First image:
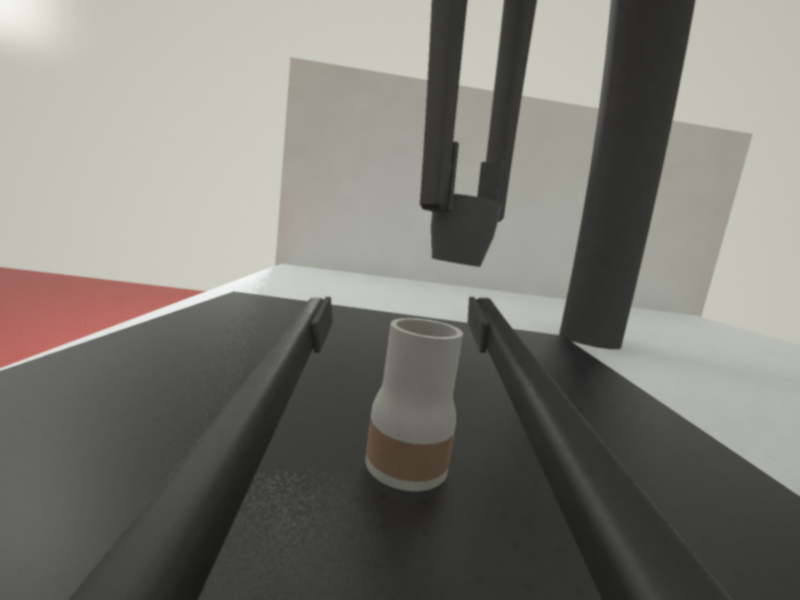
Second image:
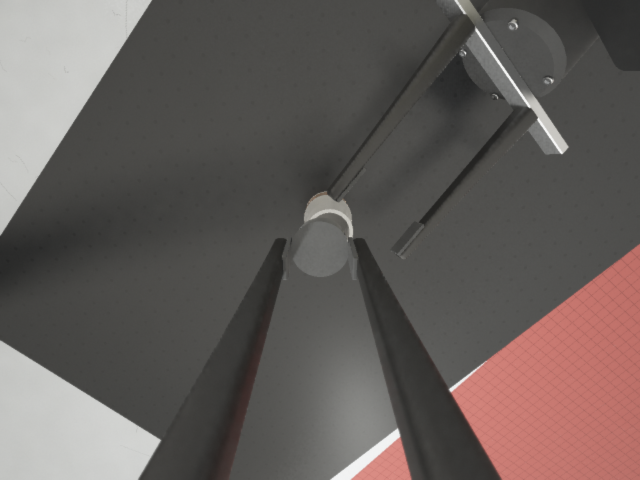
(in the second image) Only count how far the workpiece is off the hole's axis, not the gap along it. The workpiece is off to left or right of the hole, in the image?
Left
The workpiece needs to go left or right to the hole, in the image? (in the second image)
Right
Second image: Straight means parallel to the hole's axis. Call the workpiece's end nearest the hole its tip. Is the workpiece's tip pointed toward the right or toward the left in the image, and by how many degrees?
Toward the right, 3°
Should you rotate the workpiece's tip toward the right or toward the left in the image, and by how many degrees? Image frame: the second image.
Toward the left, 3°
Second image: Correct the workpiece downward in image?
Yes
